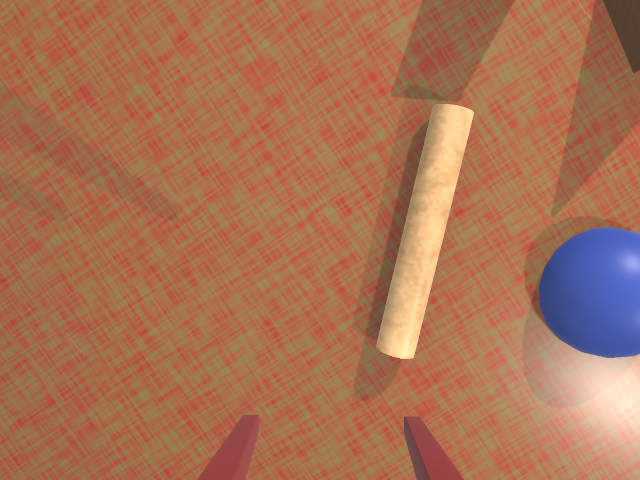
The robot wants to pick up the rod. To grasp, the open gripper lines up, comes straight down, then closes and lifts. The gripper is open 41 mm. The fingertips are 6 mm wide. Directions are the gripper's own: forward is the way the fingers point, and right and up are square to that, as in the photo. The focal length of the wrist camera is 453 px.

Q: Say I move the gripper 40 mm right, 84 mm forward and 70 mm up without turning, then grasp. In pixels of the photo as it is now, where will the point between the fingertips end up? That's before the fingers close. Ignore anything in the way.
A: [420, 183]

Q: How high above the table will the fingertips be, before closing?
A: 8 mm

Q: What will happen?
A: It's held firmly, and lifts cleanly.
